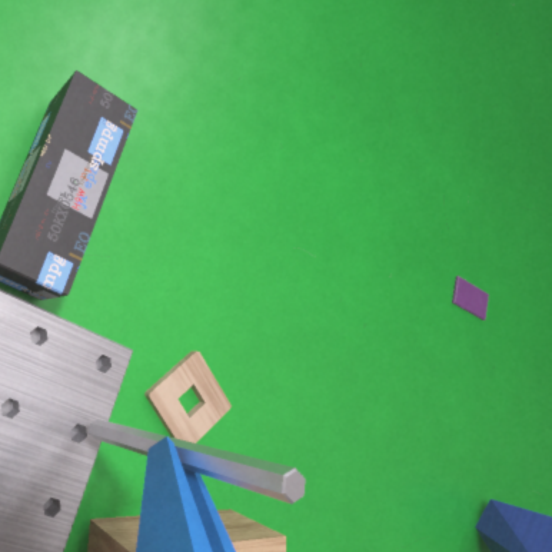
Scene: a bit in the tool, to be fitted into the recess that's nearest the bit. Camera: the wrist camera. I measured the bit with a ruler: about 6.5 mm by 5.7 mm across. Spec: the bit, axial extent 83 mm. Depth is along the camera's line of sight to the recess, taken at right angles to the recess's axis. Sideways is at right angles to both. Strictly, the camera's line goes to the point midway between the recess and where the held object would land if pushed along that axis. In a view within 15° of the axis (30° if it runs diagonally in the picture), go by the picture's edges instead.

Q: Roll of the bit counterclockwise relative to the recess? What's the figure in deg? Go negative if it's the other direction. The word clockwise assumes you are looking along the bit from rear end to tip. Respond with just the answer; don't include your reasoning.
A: -20
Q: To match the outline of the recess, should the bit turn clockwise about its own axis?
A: No
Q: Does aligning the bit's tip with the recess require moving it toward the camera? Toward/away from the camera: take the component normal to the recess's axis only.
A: Yes
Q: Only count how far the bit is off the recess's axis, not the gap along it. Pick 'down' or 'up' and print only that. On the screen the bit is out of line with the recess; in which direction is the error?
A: up
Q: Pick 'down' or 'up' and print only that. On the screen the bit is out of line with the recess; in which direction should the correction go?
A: down
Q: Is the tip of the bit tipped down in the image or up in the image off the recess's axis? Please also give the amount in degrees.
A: Down, 3°
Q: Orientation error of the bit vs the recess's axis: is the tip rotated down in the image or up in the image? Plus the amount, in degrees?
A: Down, 3°
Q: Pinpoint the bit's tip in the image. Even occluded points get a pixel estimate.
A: (96, 428)
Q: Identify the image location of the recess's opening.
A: (78, 433)
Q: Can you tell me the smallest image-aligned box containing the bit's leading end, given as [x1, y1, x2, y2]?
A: [88, 419, 104, 438]
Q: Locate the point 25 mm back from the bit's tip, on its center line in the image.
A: (134, 440)
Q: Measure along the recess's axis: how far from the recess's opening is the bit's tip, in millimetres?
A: 7.5 mm
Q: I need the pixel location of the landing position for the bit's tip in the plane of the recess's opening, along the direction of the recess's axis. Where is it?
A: (87, 425)
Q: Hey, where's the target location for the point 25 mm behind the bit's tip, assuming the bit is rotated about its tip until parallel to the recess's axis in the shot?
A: (133, 444)
